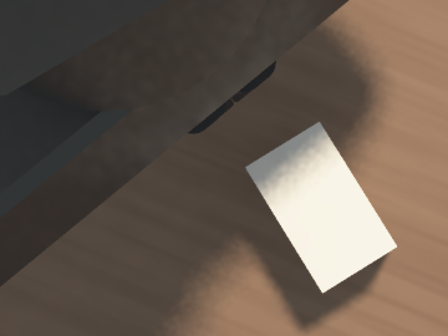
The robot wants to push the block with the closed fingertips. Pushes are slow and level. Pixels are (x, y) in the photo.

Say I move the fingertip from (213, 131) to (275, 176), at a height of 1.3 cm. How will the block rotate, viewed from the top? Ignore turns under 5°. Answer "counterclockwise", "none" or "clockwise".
none
